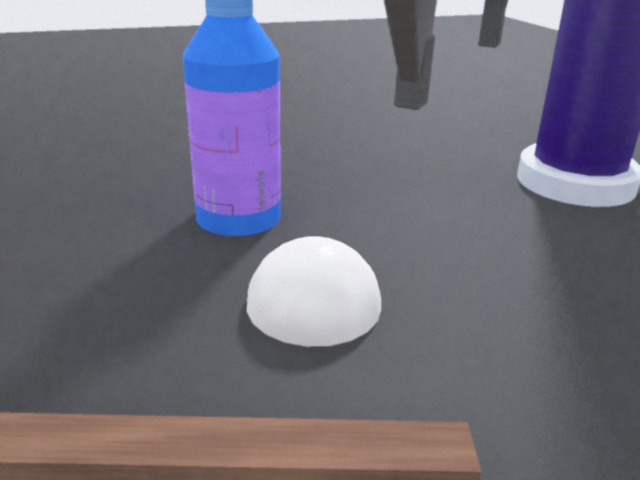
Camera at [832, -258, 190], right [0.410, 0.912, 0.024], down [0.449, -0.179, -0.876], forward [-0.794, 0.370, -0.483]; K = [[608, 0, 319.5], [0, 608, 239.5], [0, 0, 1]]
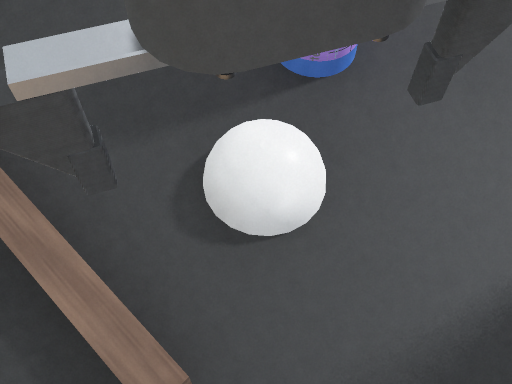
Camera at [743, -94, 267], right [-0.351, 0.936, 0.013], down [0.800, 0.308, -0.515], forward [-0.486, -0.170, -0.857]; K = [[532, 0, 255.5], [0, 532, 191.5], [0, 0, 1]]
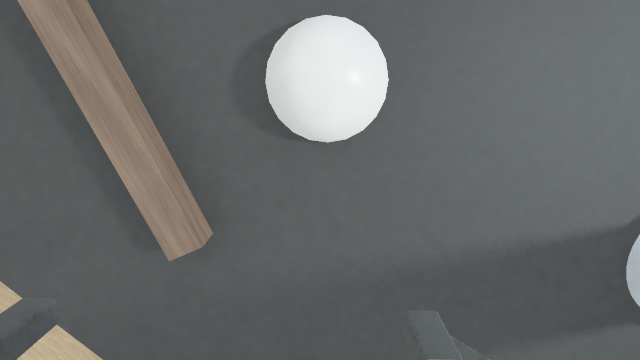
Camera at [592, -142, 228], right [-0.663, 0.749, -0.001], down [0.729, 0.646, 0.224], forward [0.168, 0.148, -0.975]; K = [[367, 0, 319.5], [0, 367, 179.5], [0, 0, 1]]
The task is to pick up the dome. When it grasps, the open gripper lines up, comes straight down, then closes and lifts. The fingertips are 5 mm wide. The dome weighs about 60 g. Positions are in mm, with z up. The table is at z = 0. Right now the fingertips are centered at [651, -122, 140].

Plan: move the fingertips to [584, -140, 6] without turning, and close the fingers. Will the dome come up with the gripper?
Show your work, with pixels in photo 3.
Open fingertips: [252, 85] and [410, 91]
Their height above the table: 6 mm
Way in: clear.
The fingers overlap it by 30 mm from their tips.
Width at the pads: 70 mm
Once gripped, the pads press on it about 15° from head-on.
Weight: about 60 g
Center of mass: [327, 80], 4 mm horizontally from the middle of where it's gripped
The pads can hold that.
Answer: Yes

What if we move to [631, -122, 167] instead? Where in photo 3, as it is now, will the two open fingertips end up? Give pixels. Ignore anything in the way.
[15, 321] and [512, 337]

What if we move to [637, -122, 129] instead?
[110, 257] and [428, 268]
